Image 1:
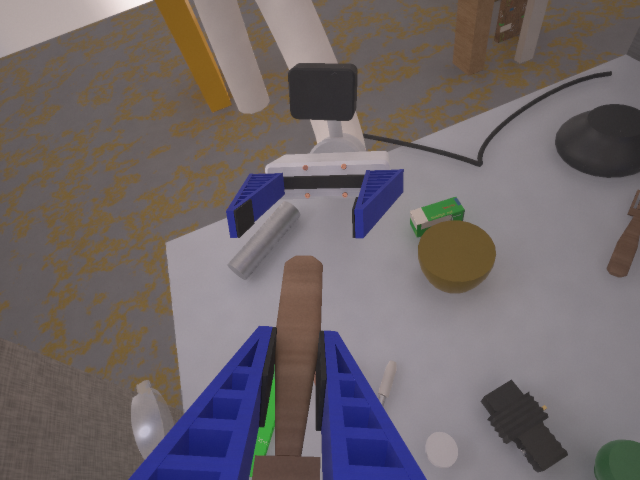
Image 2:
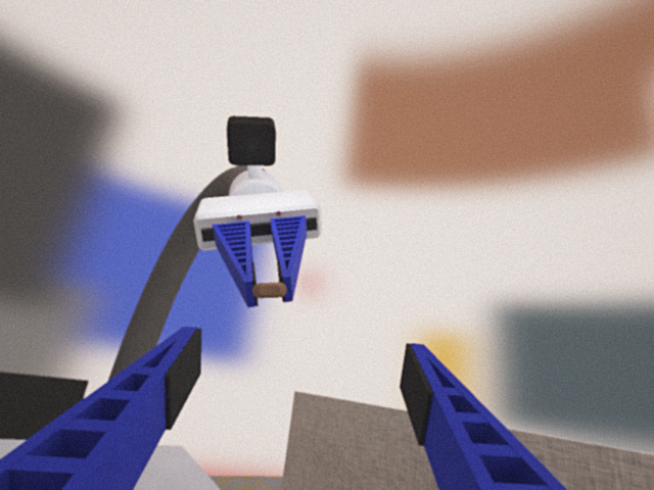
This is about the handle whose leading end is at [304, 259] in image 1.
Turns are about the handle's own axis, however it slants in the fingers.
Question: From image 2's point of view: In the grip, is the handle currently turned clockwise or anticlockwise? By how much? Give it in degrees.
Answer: 5.7 deg clockwise

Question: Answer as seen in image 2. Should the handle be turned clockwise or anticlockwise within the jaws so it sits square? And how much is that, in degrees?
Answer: 5.7 deg anticlockwise

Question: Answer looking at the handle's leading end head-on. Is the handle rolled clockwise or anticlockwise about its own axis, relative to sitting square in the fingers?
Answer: Clockwise
